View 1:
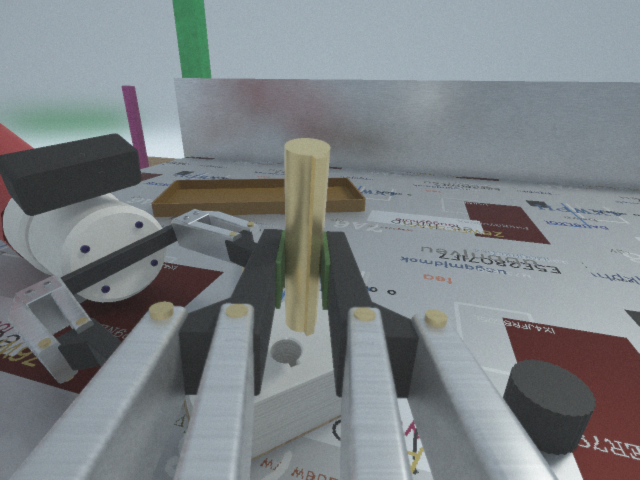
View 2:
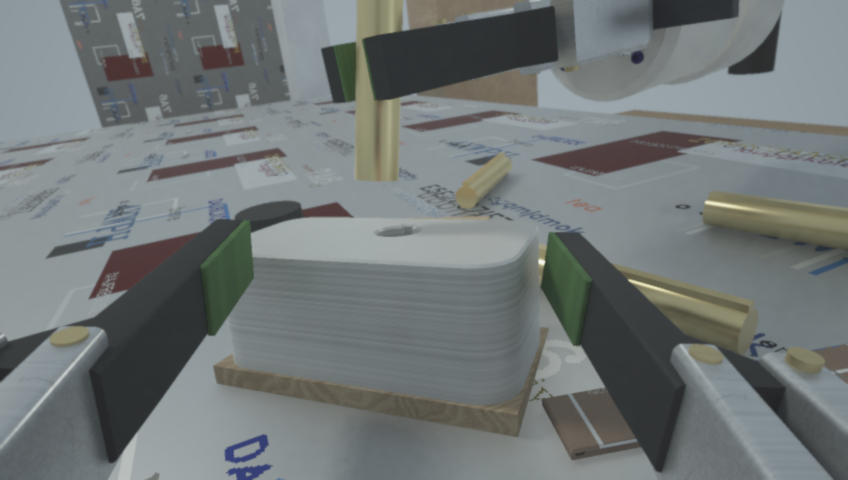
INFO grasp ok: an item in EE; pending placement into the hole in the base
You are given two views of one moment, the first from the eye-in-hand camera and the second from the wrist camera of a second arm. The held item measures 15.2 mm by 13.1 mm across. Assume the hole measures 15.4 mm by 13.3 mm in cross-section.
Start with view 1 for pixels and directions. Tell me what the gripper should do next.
Tilt the item's tail end 7° farther from the camera, pivoting on its tip. Move the item 5.6 mm left and 2.1 mm closer to the camera. Then push it straight in.
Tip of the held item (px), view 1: [301, 319]
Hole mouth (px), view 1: [285, 349]
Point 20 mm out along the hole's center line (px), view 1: [287, 313]
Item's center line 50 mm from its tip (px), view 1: [304, 216]
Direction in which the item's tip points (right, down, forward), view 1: [-0.06, 0.80, 0.59]
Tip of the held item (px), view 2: [376, 179]
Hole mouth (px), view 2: [397, 230]
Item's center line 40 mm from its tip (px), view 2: [379, 38]
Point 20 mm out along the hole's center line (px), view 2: [392, 163]
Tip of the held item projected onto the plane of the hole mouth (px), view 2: [381, 229]
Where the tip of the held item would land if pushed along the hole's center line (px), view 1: [299, 346]
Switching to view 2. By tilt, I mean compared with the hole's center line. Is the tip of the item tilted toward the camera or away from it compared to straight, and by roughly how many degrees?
Toward the camera, 3°
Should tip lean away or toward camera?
away
